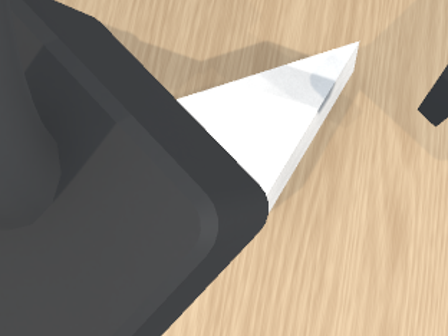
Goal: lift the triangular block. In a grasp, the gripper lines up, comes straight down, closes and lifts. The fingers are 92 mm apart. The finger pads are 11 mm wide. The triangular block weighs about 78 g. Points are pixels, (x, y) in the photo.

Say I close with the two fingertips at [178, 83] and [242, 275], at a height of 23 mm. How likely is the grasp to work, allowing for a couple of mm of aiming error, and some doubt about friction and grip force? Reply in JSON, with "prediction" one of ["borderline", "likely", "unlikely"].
{"prediction": "borderline"}
